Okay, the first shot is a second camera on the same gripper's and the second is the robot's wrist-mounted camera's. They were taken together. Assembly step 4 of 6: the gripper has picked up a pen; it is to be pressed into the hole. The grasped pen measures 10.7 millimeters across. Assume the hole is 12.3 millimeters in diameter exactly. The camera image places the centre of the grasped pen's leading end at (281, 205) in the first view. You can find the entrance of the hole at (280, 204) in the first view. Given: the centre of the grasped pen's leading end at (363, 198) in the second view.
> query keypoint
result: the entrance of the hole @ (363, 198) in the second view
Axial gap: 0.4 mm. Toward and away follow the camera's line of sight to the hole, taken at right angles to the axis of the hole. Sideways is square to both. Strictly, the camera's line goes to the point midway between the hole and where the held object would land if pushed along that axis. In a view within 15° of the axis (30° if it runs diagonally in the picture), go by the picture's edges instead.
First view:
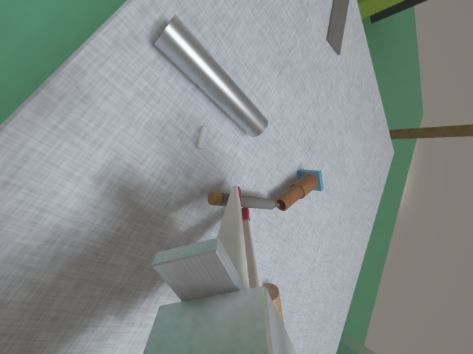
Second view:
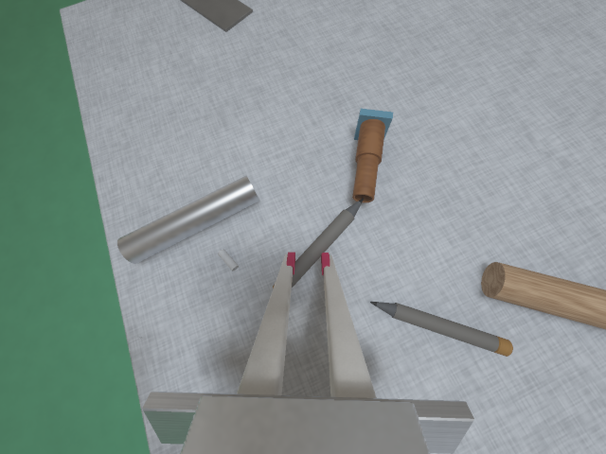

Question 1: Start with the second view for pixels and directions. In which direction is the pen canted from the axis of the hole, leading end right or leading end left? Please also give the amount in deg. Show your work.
Leading end at (363, 198)
50 mm back along its center line: (317, 248)
If it were straight, that would be at (354, 265)
The difference has a component of 38.7 px left
At about 1.46 px/mm, that's 38.7 / 1.46 = 26.5 mm
Its tail end leans asin(26.5 / 50) = 32° that way, so its leading end points right
Answer: 32° right
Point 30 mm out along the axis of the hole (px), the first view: (262, 219)
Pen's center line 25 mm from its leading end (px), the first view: (265, 203)
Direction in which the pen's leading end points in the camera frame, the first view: [0.75, 0.15, 0.64]
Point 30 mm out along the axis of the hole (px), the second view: (358, 237)
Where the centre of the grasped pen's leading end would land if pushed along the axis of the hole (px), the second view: (363, 198)
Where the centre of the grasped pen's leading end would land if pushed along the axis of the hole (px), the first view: (281, 205)
